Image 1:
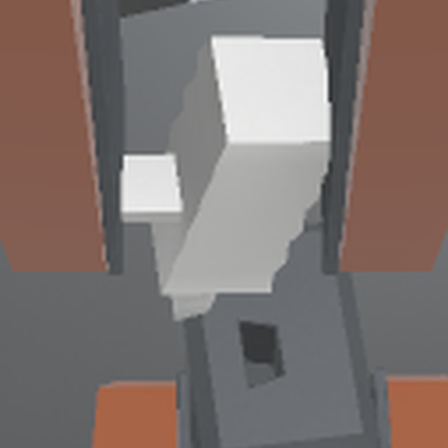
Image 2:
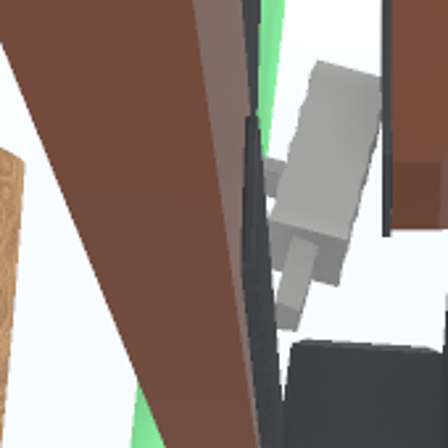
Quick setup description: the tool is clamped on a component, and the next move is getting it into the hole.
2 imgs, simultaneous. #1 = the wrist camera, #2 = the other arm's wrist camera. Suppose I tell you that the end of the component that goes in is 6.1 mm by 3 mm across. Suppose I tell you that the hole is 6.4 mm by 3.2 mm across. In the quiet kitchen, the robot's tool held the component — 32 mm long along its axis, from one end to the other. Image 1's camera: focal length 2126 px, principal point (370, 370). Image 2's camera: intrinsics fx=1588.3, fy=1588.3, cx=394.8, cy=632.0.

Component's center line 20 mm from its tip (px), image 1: (239, 170)

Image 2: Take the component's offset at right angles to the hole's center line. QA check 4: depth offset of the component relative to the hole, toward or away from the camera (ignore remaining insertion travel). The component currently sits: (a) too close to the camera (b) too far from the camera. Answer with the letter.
b
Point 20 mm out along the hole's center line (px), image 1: (267, 250)
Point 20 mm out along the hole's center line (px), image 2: (345, 224)
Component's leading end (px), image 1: (186, 289)
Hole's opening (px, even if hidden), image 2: (344, 383)
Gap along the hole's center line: 9.0 mm
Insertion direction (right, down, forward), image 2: [0.00, 0.94, -0.34]

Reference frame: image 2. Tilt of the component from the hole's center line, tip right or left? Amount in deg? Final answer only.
12.3 degrees left
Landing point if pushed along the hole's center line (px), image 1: (187, 333)

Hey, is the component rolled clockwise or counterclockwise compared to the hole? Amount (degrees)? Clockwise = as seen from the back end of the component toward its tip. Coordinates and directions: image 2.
0.3 degrees counterclockwise
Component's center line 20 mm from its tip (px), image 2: (326, 173)
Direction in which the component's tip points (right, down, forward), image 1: [-0.28, 0.42, 0.86]
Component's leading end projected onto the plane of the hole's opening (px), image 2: (284, 391)
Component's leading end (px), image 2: (285, 318)
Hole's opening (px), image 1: (261, 352)
